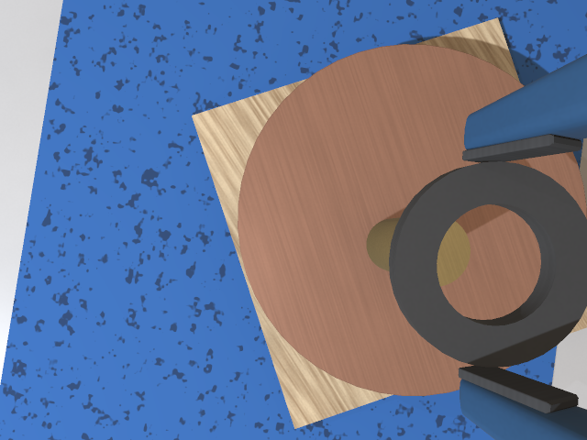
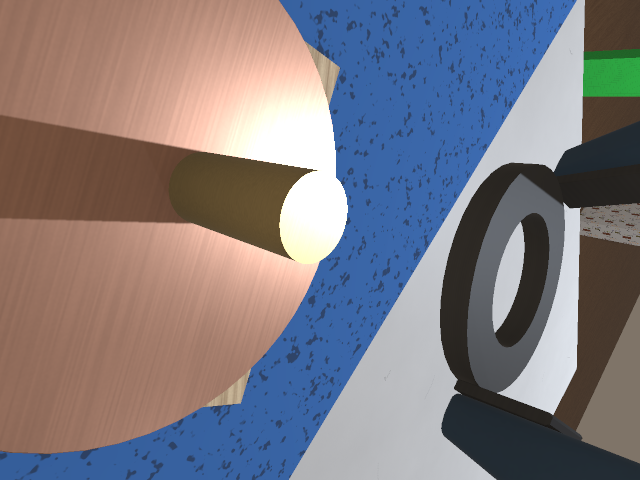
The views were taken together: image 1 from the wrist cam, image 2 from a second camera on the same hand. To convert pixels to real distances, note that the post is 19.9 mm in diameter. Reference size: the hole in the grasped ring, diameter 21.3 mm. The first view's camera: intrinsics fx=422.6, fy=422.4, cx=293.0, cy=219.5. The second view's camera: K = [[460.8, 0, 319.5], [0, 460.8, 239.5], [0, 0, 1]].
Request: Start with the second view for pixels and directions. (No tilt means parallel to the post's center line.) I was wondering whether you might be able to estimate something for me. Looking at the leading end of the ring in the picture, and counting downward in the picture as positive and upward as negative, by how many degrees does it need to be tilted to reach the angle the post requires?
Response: -2.6°
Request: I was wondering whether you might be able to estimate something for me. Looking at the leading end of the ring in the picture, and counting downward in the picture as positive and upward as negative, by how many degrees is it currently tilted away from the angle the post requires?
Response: +2.6°
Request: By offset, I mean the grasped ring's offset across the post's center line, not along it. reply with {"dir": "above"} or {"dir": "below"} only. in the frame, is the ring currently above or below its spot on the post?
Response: {"dir": "below"}
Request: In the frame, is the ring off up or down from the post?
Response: down
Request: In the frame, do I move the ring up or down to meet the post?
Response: up
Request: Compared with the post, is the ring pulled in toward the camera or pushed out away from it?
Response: Pushed out
